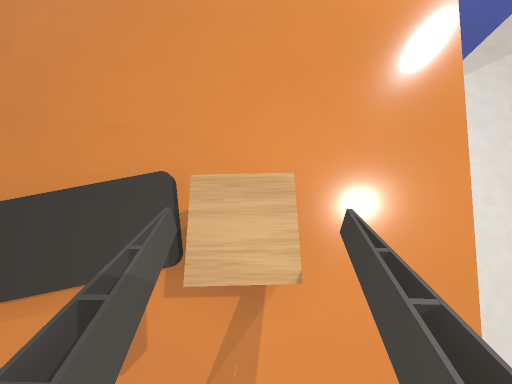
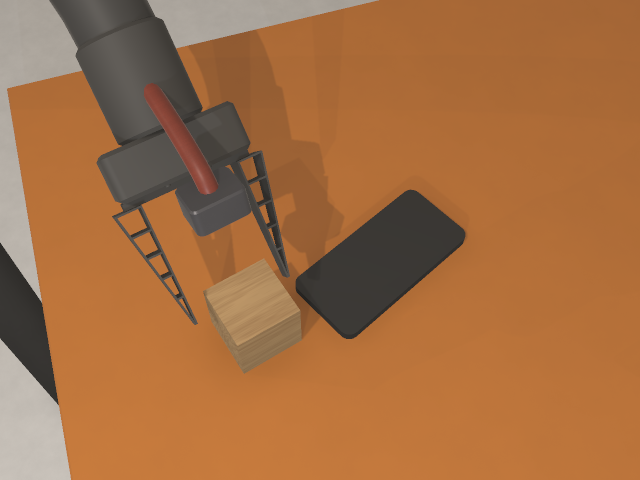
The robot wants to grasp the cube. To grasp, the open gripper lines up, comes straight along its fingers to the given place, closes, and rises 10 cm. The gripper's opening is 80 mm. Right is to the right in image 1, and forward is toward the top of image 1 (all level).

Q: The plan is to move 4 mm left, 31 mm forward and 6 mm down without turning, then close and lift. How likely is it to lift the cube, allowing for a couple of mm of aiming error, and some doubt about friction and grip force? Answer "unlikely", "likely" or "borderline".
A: unlikely

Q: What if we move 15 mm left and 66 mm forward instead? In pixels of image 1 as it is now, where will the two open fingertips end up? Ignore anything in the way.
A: (159, 103) and (301, 103)

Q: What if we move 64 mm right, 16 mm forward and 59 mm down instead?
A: (290, 210) and (395, 211)
